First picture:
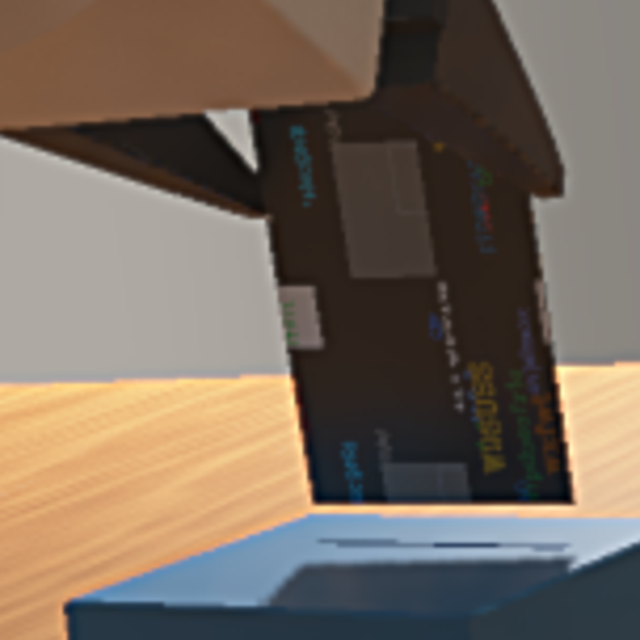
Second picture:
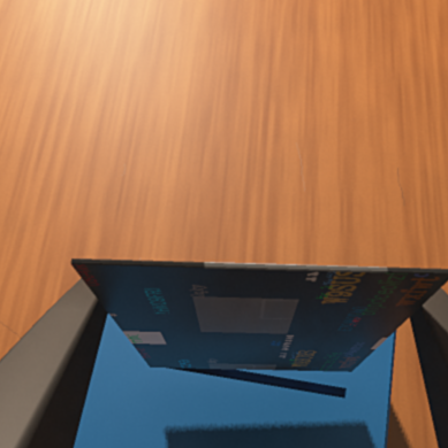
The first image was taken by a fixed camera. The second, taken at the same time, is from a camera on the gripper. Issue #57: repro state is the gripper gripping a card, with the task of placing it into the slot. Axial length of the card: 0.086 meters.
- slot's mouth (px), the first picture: [439, 544]
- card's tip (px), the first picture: [441, 504]
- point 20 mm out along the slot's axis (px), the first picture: [428, 440]
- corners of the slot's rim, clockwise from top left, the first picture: [313, 543], [322, 540], [570, 545], [562, 549]
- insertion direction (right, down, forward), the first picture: [0.11, 0.99, 0.10]
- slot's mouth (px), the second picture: [246, 376]
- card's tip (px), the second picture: [251, 368]
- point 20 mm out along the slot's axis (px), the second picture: [245, 351]
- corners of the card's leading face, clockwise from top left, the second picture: [155, 364], [346, 368], [346, 371], [155, 367]
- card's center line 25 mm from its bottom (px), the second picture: [253, 350]
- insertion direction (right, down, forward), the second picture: [-0.02, 0.45, 0.89]
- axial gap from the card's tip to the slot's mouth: 7.7 mm
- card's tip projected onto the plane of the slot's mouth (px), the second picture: [251, 377]
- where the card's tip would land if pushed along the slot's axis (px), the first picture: [446, 544]
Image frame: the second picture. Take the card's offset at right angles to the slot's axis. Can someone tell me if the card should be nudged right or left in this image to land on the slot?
It should be nudged left.
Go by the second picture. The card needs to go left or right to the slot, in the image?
Left
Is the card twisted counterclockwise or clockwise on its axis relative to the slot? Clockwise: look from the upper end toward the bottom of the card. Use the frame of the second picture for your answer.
counterclockwise
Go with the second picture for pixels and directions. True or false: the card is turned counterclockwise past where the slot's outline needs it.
True
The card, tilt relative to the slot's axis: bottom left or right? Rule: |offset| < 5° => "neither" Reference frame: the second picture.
neither
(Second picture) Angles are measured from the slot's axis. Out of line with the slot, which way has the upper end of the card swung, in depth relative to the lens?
Toward the lens
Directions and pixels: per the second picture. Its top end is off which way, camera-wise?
Toward the camera.
